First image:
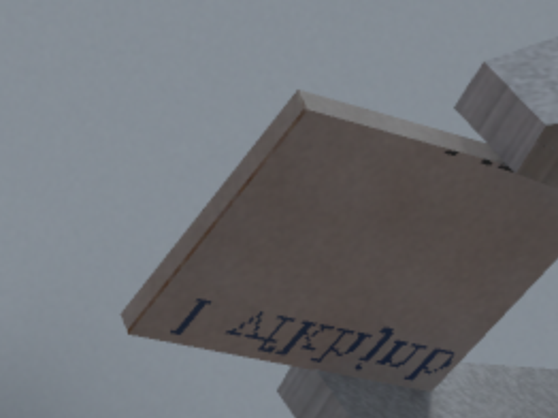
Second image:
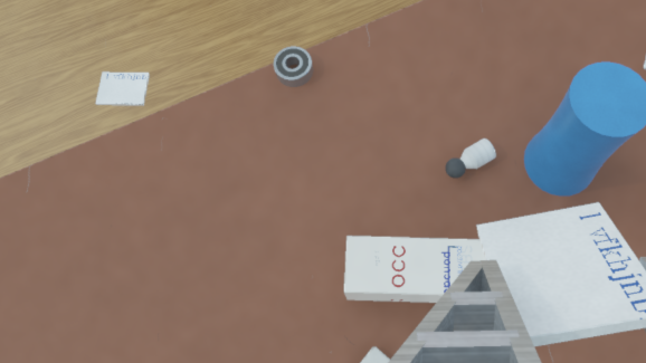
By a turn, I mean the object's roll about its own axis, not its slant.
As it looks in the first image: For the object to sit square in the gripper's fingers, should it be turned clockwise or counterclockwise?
counterclockwise

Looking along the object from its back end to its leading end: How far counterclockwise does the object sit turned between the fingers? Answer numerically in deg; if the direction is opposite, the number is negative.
11
